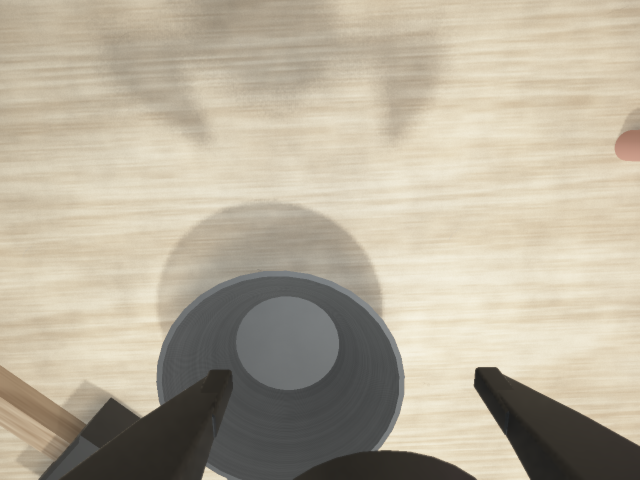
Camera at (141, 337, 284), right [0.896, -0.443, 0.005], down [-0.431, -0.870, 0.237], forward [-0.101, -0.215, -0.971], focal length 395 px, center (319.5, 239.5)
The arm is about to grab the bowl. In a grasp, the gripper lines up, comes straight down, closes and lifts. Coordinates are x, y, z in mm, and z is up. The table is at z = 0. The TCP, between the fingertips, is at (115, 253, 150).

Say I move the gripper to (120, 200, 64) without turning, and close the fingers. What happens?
The fingers miss it, and close on air.

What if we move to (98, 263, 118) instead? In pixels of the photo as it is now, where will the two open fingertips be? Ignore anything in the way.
(204, 337) and (404, 335)

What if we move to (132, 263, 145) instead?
(262, 334) and (502, 332)

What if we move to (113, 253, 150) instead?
(229, 381) and (470, 378)

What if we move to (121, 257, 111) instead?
(256, 320) and (450, 318)

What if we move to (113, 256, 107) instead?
(244, 324) and (433, 322)

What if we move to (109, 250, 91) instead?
(249, 324) and (422, 322)

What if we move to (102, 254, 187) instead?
(166, 468) and (480, 465)

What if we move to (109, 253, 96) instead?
(244, 323) and (422, 321)
